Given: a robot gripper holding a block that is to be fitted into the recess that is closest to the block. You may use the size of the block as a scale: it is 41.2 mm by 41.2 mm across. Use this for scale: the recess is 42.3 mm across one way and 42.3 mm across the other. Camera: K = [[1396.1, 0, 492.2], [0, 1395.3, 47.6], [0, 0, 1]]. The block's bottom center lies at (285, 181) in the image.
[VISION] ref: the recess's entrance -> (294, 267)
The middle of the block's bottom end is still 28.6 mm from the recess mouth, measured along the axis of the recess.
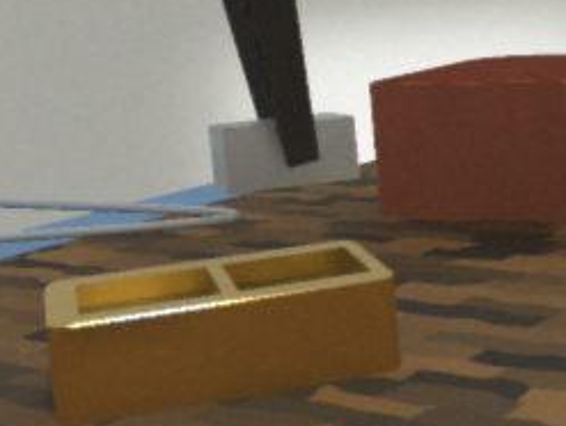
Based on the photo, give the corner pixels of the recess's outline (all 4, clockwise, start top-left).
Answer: (220, 264), (344, 246), (372, 271), (238, 291)
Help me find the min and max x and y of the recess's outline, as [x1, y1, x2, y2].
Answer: [220, 246, 372, 291]
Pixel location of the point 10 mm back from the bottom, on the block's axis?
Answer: (282, 151)
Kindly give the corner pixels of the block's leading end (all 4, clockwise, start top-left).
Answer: (214, 185), (335, 169), (360, 178), (229, 195)
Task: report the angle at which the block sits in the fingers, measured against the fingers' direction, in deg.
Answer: 16
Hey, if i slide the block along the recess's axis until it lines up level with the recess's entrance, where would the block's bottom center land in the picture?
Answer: (292, 268)
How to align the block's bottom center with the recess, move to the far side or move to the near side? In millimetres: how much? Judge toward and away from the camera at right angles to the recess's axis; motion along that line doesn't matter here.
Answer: Hard to tell from this view: probably between 11 mm to the near side and 4 mm to the far side. I'd look again from closer, or from another side.
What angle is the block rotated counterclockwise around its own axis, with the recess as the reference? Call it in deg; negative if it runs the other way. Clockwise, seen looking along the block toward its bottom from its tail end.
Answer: 0
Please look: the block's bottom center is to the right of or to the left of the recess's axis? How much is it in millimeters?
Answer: 0 mm
